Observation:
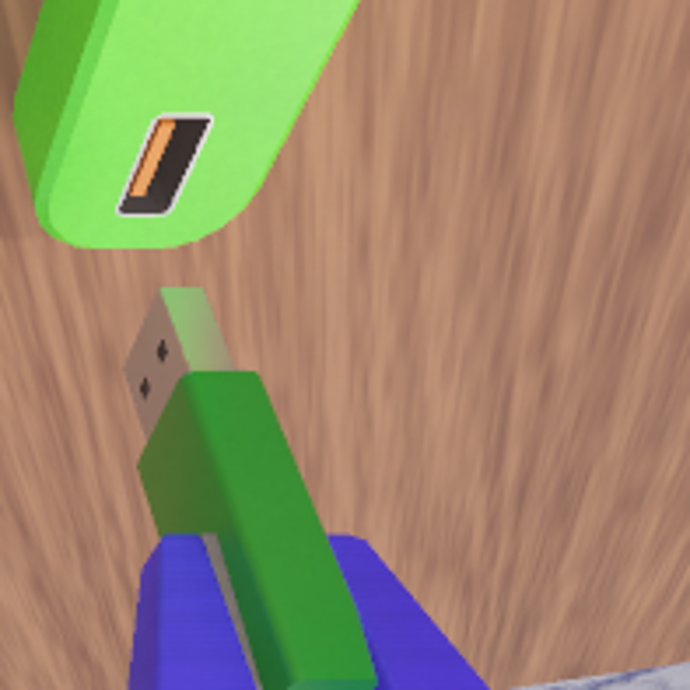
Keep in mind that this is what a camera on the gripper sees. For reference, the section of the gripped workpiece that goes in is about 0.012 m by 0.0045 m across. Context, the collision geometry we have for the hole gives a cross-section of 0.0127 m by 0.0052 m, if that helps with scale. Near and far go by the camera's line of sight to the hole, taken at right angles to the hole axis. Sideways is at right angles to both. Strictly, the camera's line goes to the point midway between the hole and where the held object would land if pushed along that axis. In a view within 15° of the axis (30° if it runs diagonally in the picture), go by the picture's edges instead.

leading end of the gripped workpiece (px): (161, 328)
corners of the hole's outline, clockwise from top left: (157, 116), (211, 116), (167, 213), (117, 213)
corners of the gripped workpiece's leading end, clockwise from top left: (157, 285), (204, 284), (164, 368), (121, 368)
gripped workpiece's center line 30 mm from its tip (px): (251, 578)
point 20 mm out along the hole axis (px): (212, 318)
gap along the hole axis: 12.9 mm
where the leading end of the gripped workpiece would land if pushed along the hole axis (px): (133, 236)
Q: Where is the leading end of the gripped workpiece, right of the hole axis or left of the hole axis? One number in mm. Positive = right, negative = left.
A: -4.6
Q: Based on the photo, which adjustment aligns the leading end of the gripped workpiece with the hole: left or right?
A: right
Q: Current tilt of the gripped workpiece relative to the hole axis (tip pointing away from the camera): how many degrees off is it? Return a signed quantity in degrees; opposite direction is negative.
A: 3
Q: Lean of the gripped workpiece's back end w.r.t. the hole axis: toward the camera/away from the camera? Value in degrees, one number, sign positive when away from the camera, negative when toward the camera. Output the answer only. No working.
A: -3
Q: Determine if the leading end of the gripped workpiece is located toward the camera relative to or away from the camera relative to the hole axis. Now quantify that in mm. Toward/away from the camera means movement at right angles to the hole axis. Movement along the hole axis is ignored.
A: away, 8.5 mm
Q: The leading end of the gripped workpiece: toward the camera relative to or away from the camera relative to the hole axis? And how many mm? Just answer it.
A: away, 8.5 mm
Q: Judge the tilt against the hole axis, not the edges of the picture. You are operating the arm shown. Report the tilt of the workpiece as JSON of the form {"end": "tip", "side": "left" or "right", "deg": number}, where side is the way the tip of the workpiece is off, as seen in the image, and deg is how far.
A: {"end": "tip", "side": "left", "deg": 2}
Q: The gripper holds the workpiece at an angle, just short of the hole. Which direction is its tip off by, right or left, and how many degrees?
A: Left, 2 degrees
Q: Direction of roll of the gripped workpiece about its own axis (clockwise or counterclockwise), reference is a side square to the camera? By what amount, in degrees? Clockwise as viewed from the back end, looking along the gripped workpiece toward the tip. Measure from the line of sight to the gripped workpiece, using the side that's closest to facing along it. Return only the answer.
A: clockwise, 30°
